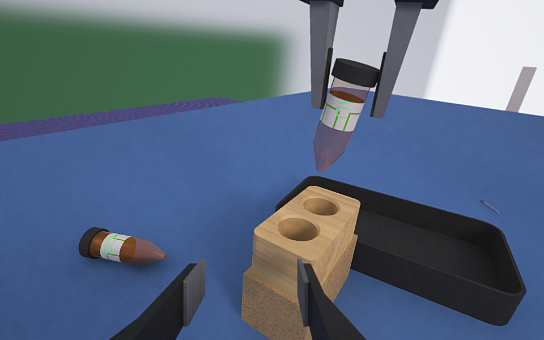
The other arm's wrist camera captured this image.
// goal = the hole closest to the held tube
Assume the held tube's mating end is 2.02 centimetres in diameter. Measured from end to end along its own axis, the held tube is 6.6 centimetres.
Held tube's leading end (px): x=319, y=170
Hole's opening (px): x=320, y=204
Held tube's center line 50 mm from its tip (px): x=347, y=94
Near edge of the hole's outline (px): x=319, y=213
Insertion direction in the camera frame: [-0.07, 0.91, 0.40]
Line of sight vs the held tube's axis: 63°
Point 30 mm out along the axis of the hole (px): x=327, y=165
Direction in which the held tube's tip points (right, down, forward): [-0.22, 0.84, 0.50]
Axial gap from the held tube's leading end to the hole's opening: 28 mm
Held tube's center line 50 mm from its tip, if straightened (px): x=332, y=90
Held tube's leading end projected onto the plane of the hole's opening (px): x=314, y=207
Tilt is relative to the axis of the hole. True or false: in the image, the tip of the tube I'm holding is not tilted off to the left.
False
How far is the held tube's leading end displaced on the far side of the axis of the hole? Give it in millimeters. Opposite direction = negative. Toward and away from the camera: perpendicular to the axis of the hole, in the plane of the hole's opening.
-5
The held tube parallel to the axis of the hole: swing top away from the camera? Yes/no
Yes
